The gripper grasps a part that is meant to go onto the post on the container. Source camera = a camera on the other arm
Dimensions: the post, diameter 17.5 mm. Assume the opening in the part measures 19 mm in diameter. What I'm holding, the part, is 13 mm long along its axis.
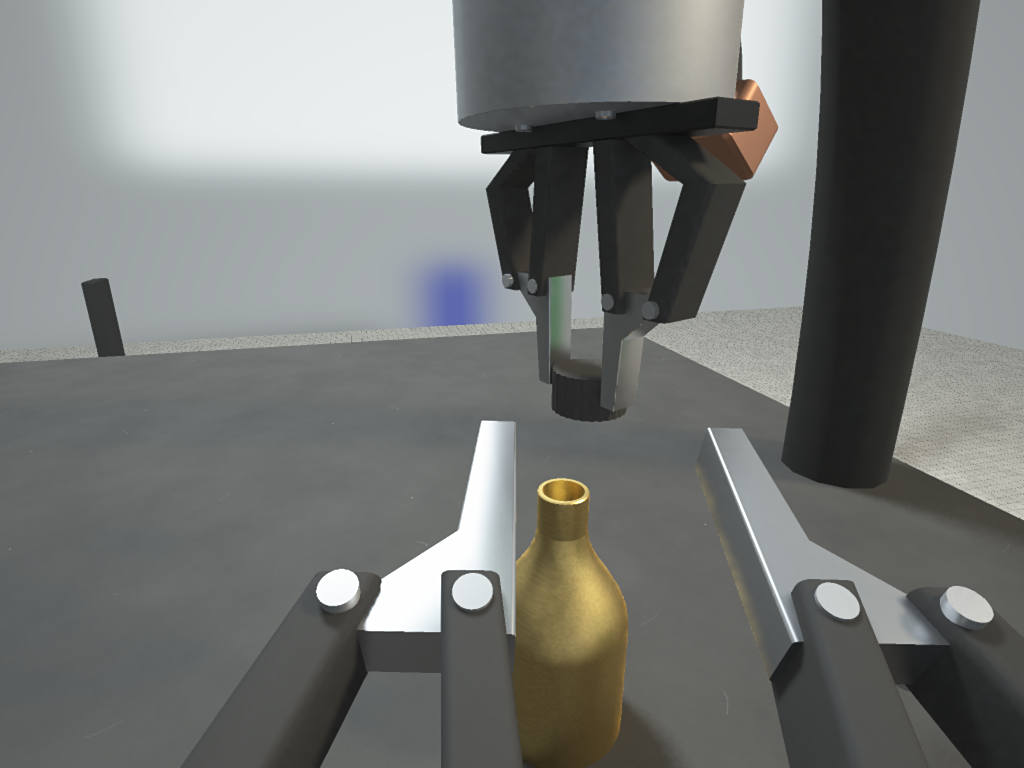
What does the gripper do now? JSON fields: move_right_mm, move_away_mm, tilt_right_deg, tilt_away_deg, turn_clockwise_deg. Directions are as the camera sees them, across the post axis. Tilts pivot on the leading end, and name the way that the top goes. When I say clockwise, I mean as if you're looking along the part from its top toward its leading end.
{"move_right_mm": -7.2, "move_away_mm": -6.1, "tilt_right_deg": 0, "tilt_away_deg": 0, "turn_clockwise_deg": 0}
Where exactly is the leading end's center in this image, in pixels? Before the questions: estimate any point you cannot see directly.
(588,407)
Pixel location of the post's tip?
(563,490)
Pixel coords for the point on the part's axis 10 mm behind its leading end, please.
(590,379)
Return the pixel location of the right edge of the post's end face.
(589,492)
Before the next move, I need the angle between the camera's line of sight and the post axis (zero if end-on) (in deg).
61
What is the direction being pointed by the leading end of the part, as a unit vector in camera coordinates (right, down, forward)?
[0.00, 0.95, 0.32]
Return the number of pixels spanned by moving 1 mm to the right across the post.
3.0
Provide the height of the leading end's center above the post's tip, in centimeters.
2.77
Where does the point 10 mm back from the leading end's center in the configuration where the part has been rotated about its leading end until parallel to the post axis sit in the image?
(590,379)
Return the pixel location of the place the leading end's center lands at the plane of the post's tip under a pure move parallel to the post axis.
(585,482)
